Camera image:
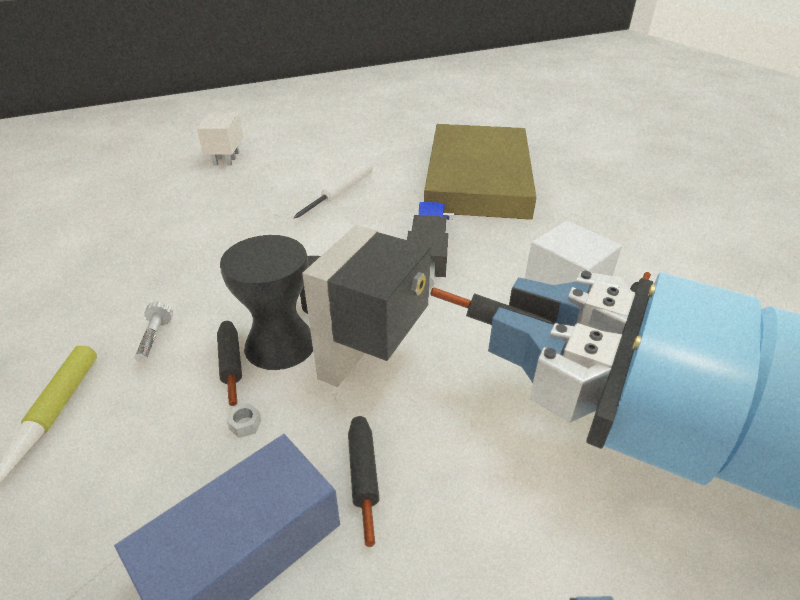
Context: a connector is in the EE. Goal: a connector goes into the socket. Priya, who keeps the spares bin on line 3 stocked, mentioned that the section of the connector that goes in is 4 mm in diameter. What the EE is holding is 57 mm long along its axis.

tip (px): [431, 290]
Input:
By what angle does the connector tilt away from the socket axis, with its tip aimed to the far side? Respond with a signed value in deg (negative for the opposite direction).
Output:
-16
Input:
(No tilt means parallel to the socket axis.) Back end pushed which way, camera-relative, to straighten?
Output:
Toward the camera.
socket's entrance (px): [421, 284]
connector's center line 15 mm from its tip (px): [463, 302]
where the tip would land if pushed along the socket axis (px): [419, 287]
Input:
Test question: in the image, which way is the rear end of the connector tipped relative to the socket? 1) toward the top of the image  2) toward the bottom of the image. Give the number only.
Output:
2
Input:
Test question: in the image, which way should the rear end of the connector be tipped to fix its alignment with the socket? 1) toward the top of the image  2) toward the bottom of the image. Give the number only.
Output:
1
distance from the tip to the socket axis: 2 mm
